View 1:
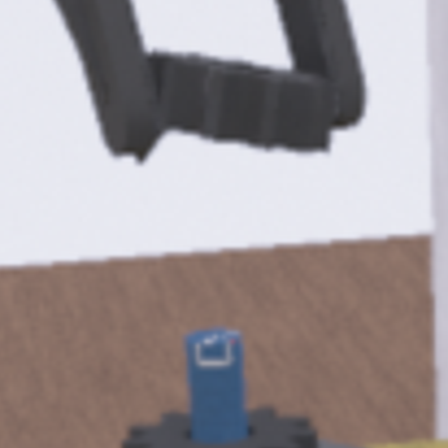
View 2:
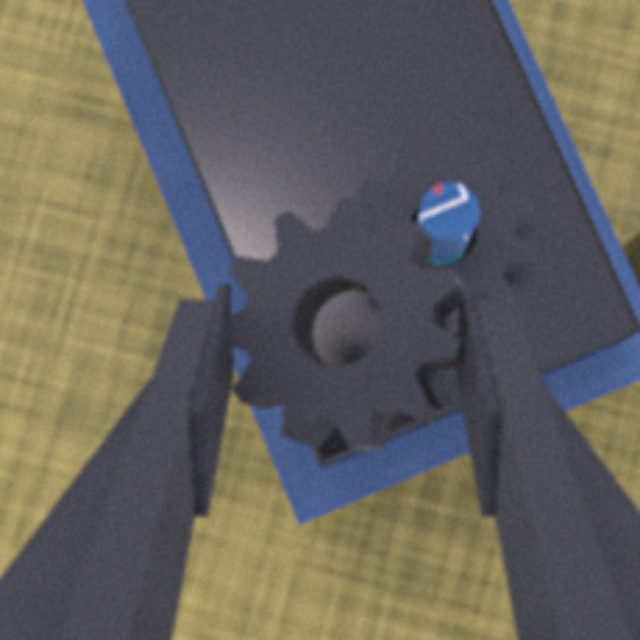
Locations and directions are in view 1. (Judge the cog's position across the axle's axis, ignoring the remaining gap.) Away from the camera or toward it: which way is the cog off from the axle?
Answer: away
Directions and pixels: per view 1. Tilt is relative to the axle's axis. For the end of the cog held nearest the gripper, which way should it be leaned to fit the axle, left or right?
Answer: left
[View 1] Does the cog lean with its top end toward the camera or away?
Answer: away
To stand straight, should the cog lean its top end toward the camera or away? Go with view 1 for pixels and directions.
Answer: toward
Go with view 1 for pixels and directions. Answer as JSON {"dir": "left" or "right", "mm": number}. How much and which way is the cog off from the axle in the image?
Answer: {"dir": "right", "mm": 5}
